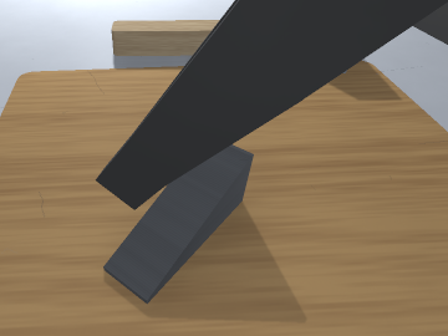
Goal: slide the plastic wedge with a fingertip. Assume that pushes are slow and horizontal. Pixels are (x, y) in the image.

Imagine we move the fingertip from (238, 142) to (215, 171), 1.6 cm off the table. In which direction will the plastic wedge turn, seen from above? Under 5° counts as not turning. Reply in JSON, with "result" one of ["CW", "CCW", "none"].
{"result": "none"}
